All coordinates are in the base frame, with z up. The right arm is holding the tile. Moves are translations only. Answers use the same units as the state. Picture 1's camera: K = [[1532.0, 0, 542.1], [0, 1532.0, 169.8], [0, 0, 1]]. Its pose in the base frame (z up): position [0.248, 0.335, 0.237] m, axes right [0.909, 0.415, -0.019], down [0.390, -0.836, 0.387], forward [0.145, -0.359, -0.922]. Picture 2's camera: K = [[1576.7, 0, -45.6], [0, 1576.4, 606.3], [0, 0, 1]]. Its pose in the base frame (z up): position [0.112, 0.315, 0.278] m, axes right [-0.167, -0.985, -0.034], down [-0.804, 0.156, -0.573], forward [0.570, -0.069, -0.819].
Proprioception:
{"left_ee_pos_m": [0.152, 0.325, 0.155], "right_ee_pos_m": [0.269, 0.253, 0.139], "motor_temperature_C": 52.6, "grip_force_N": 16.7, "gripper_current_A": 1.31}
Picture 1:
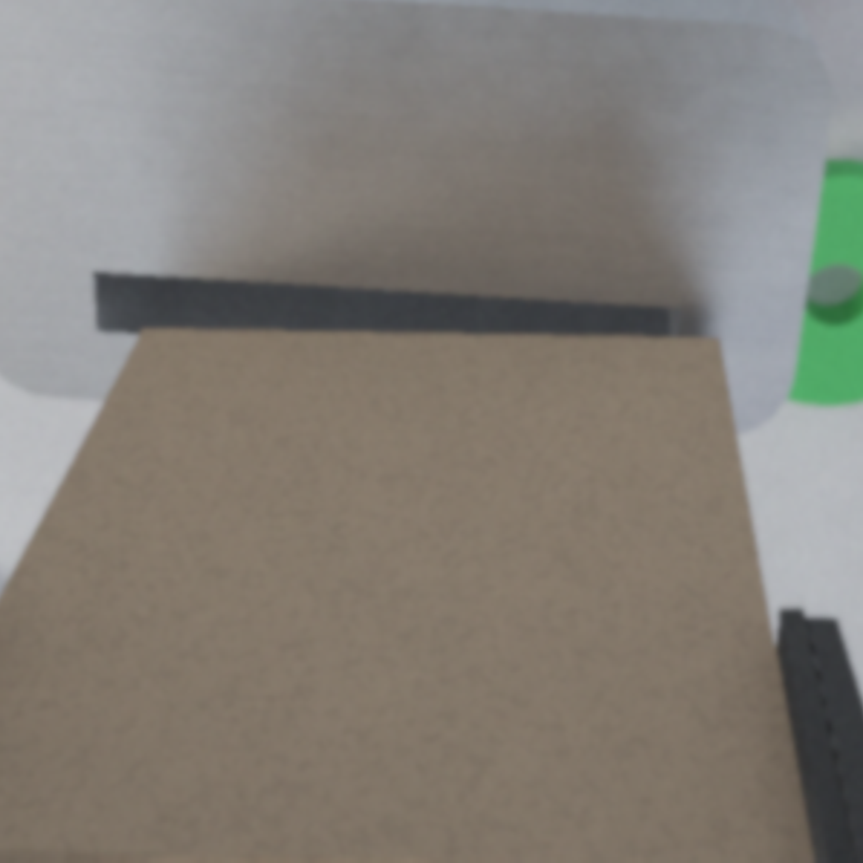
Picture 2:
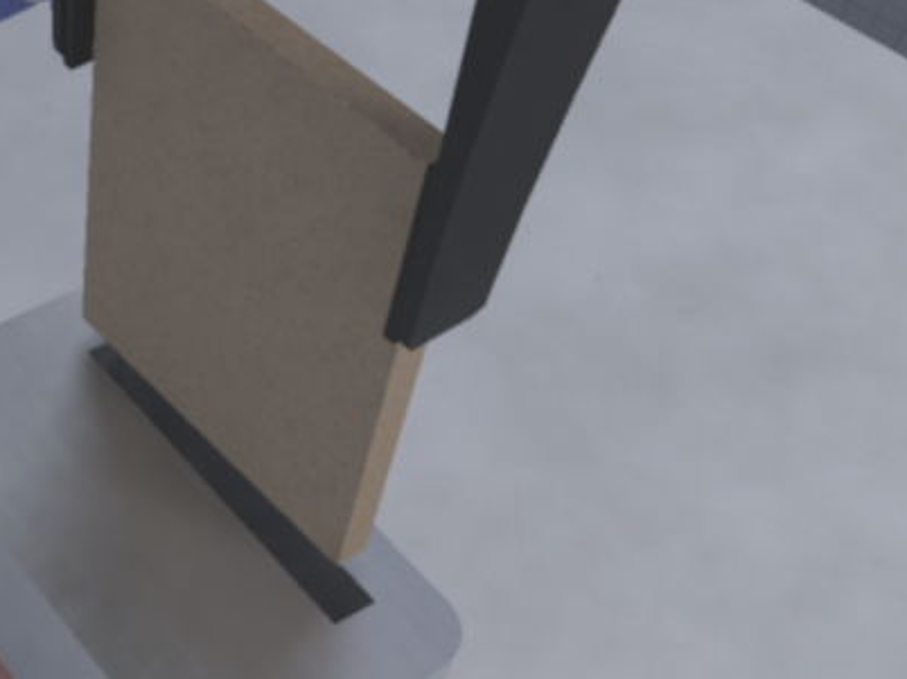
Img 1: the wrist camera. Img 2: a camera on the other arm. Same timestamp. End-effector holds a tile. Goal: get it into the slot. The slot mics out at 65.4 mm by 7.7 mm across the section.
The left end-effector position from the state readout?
[0.152, 0.325, 0.155]
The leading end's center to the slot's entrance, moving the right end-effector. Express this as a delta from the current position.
[-0.006, 0.000, -0.004]
